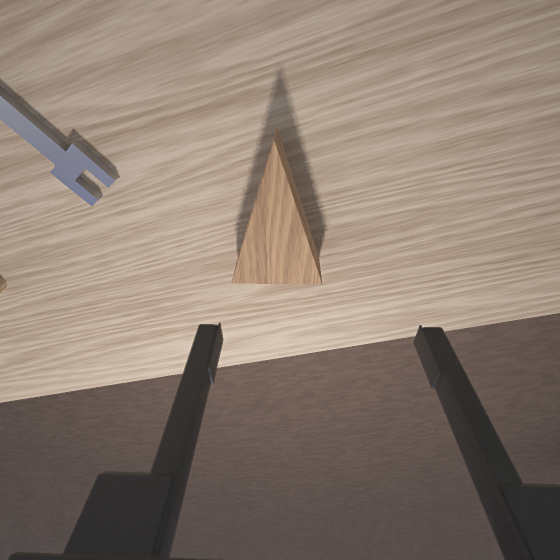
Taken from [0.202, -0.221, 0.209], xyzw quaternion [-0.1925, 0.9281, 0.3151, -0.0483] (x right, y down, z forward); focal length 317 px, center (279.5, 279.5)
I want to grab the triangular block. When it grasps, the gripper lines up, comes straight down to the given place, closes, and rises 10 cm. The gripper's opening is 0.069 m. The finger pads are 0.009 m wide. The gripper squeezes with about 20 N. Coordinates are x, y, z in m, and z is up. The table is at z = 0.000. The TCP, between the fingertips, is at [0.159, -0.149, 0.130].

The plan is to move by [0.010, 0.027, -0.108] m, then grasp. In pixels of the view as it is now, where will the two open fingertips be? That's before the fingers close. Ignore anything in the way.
[225, 235] and [328, 235]

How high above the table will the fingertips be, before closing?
0.022 m

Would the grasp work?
Yes.

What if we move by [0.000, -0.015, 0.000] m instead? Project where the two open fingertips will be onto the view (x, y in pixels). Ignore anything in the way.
[235, 301] and [445, 304]

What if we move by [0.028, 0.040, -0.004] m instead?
[132, 365] and [295, 368]

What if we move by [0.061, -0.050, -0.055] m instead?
[128, 88] and [315, 86]

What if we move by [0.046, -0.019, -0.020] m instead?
[120, 214] and [320, 215]

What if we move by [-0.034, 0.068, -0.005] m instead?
[250, 426] and [385, 430]

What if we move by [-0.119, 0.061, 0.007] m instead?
[401, 479] and [535, 483]

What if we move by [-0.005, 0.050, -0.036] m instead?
[216, 343] and [344, 345]

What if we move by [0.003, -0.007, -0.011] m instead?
[224, 294] and [411, 296]
